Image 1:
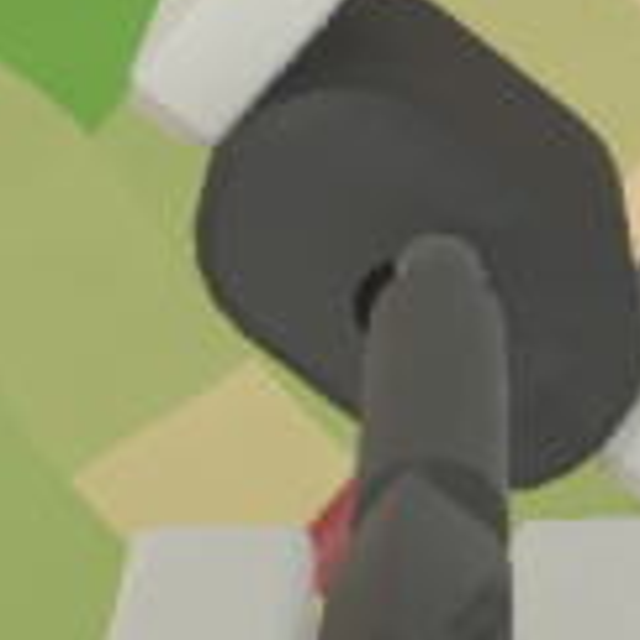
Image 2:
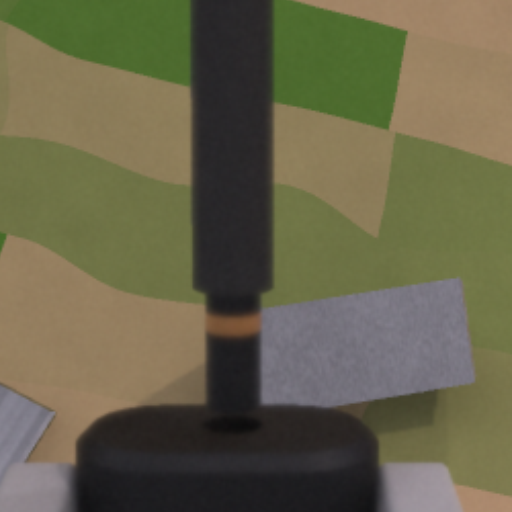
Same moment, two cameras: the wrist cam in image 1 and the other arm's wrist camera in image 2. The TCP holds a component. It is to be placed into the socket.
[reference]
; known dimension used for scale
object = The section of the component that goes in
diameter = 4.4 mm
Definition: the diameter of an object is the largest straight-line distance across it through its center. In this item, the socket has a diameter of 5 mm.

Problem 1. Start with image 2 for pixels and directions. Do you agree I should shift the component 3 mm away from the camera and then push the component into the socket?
Yes. It's already straight, so go ahead.
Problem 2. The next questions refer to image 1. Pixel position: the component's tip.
(439, 274)
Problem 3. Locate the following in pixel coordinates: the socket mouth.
(403, 306)
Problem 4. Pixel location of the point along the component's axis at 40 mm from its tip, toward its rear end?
(429, 538)
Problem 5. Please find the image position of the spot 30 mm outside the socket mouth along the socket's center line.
(390, 495)
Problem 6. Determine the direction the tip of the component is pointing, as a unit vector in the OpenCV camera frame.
[0.00, -0.18, 0.98]
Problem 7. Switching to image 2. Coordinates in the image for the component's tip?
(233, 406)
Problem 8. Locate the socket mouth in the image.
(232, 424)
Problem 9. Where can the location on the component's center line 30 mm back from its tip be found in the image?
(232, 33)
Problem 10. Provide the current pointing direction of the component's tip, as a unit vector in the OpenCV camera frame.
[0.00, 0.98, 0.18]
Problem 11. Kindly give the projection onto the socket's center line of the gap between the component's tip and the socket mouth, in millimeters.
3 mm
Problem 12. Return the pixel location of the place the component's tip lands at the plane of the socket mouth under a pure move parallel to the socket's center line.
(233, 436)
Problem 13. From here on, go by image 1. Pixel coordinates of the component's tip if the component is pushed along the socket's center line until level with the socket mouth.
(439, 260)
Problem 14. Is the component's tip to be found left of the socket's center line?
No
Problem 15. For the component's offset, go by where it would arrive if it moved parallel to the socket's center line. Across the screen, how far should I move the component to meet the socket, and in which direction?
2 mm to the left
